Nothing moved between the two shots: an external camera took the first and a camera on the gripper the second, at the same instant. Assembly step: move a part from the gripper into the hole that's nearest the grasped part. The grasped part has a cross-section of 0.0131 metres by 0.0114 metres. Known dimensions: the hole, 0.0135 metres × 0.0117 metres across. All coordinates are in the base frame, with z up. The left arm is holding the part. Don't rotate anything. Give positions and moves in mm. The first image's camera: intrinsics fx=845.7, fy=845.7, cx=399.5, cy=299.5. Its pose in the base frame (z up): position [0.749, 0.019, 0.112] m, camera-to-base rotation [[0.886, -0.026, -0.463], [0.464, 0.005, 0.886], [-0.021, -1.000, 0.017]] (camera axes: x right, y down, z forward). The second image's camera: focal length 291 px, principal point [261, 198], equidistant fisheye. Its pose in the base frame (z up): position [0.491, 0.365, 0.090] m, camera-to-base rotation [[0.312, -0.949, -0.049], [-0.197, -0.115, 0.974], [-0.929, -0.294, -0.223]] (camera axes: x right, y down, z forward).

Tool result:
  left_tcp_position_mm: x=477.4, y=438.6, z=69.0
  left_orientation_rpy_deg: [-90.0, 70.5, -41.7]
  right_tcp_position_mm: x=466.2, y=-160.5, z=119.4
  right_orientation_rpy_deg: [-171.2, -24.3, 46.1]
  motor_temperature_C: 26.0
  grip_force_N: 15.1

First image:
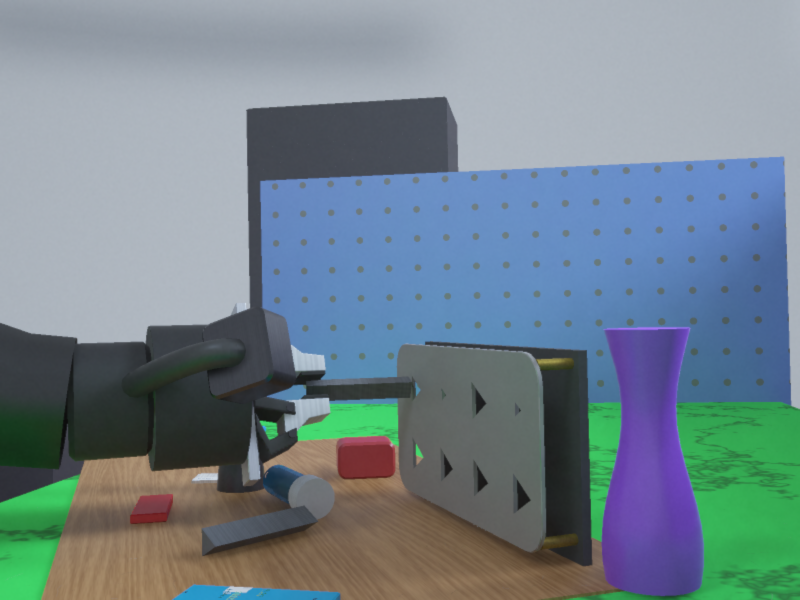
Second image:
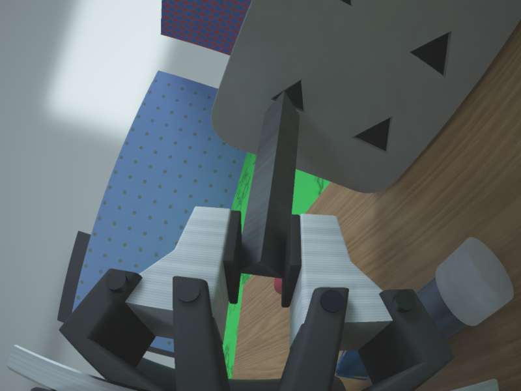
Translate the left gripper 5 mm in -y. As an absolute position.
x=477.4, y=433.6, z=69.0
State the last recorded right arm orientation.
[-171.2, -24.3, 46.1]
